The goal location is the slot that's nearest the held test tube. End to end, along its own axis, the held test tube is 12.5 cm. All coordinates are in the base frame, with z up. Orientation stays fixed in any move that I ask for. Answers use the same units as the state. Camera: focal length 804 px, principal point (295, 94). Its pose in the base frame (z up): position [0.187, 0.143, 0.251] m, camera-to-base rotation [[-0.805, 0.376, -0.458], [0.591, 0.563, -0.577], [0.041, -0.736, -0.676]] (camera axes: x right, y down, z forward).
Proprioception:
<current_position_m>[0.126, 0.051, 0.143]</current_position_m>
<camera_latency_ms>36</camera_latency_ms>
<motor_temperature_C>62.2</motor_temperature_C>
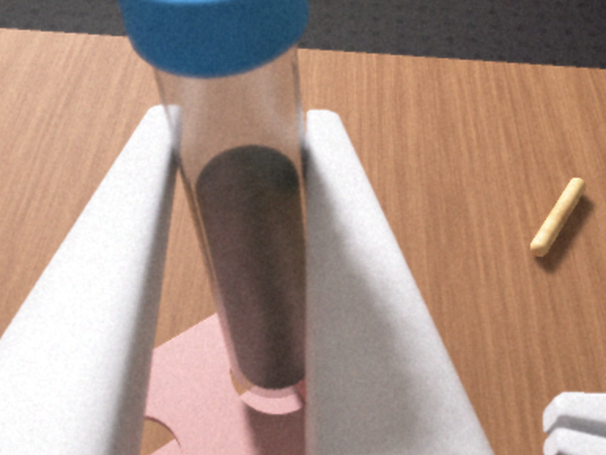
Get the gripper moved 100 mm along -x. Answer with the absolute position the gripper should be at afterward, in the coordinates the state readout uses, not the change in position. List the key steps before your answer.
Now at [0.126, 0.051, 0.143]
Move by [-0.100, 0.000, 0.000]
x: 0.126 - 0.100 = 0.026
y: 0.051 + 0.000 = 0.051
z: 0.143 + 0.000 = 0.143
=> [0.026, 0.051, 0.143]

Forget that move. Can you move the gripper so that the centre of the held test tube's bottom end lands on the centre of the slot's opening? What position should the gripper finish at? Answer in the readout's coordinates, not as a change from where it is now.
[0.126, 0.051, 0.136]
